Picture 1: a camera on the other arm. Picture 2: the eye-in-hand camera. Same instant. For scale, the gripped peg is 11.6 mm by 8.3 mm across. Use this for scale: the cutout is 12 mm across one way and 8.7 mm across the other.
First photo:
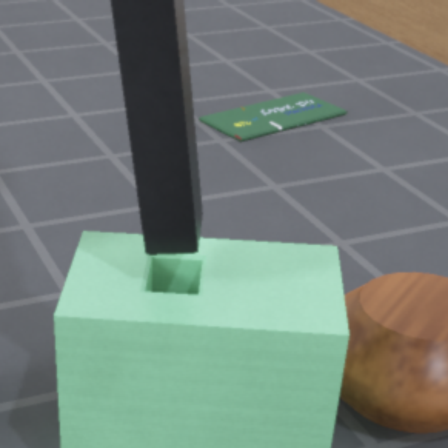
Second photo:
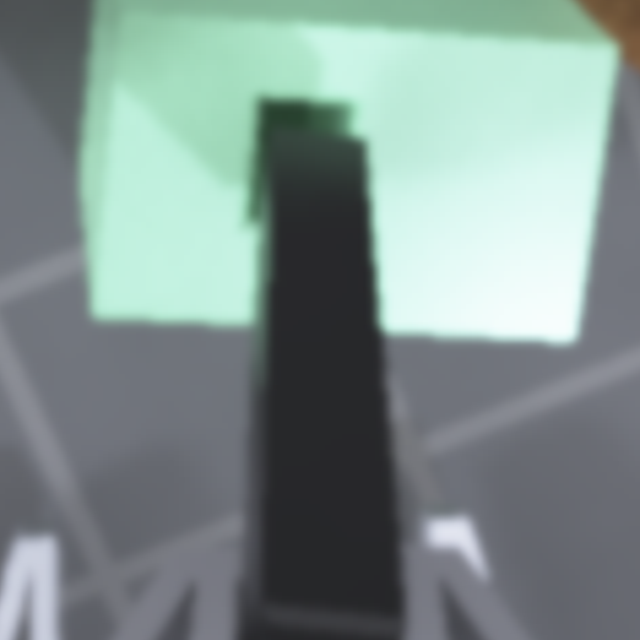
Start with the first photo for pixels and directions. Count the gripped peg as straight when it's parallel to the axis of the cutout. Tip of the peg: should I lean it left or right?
Left.
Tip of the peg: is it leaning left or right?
Right.
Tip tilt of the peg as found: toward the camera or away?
As found, the tip is tilted 4° away from the camera.
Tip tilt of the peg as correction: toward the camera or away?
As correction, the tip should be tilted 4° toward the camera.
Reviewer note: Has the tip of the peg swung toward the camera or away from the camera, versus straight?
The tip has swung 4° away from the camera.
